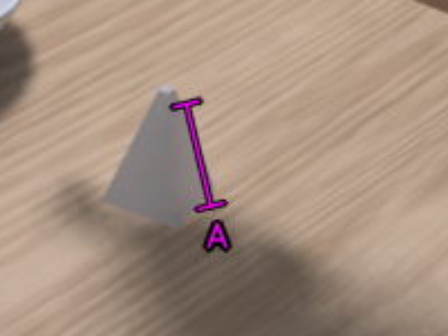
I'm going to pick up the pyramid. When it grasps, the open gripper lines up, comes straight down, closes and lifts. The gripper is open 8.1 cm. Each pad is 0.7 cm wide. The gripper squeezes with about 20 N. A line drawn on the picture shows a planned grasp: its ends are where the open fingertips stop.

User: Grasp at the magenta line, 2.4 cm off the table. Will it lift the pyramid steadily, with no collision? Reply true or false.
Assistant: false
